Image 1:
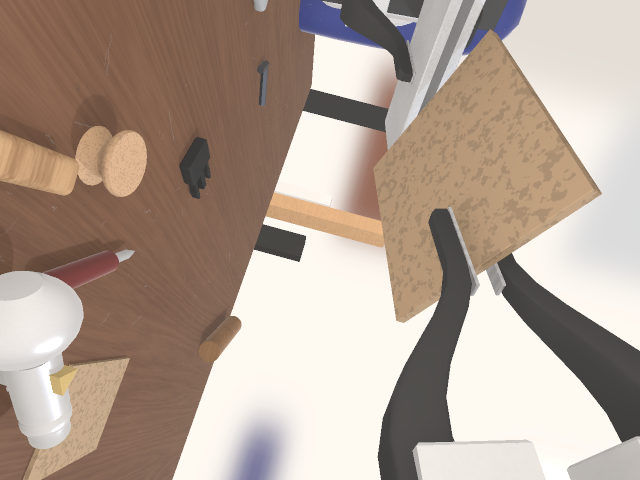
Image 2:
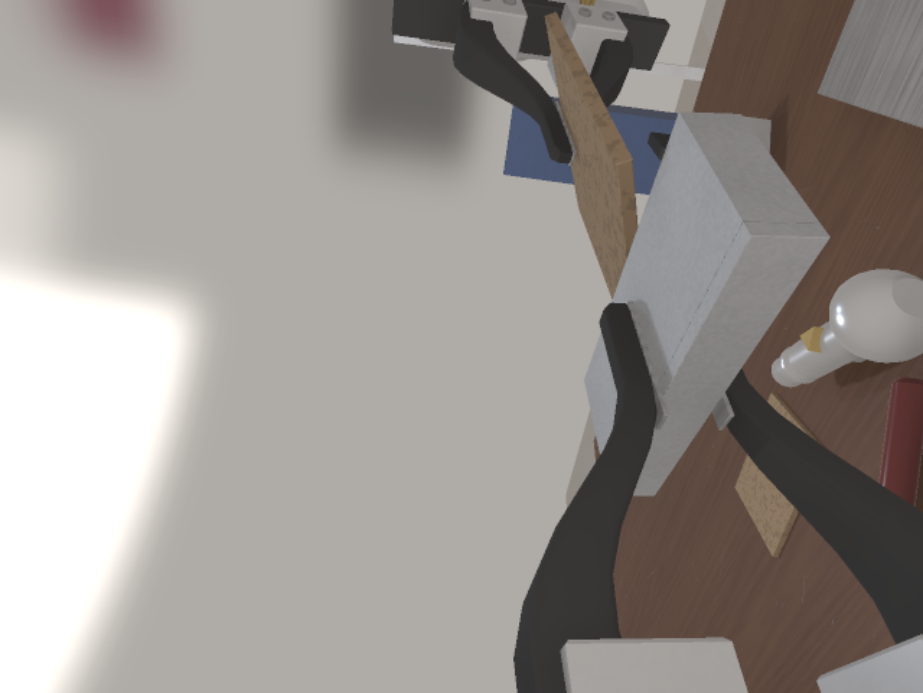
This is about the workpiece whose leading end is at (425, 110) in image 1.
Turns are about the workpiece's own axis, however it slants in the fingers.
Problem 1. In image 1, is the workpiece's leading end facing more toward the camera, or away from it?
Away
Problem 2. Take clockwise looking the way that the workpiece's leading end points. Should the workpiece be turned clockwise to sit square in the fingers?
No
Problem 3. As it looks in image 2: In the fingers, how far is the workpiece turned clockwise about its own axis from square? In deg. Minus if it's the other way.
-27
